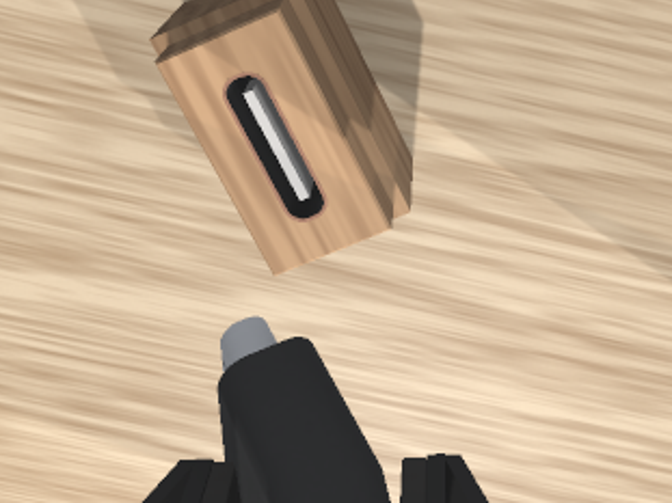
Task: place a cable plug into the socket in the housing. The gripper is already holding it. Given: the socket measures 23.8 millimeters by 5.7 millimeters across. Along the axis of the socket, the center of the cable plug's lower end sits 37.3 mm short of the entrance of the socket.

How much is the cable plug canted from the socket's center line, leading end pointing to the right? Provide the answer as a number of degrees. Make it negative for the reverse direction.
-34
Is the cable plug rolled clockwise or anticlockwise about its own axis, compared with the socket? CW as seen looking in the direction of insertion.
Clockwise
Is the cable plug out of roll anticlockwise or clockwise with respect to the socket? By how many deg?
Clockwise, 23 deg
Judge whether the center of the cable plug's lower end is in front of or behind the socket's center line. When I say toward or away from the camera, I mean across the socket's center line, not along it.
Behind
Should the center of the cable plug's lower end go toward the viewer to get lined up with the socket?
Yes
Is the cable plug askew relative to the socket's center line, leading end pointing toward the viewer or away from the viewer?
Toward
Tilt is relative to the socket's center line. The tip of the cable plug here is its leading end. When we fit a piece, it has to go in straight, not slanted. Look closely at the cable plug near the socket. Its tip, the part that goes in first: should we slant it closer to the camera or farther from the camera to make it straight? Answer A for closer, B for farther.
B
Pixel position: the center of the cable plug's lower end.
(247, 390)
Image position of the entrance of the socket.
(275, 148)
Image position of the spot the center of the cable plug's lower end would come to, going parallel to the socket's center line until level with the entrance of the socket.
(295, 220)
